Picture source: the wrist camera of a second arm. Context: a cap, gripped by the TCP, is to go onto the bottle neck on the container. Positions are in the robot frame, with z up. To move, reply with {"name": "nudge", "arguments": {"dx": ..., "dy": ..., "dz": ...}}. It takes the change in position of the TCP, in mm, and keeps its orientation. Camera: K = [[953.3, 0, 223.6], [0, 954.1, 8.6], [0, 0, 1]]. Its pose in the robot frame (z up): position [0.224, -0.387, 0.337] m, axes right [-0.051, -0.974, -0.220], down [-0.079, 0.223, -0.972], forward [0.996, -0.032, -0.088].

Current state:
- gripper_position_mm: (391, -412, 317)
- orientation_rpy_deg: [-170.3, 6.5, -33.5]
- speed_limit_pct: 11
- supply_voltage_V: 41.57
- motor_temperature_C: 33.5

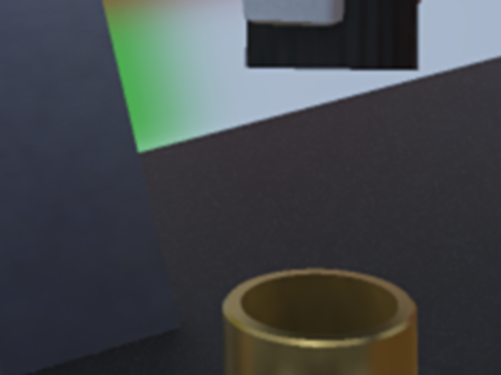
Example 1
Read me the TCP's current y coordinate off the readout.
-412
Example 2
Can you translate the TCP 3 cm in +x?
{"name": "nudge", "arguments": {"dx": 30, "dy": 0, "dz": 0}}
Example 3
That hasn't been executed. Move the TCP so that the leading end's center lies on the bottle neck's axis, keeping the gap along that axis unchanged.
{"name": "nudge", "arguments": {"dx": -45, "dy": 9, "dz": 2}}
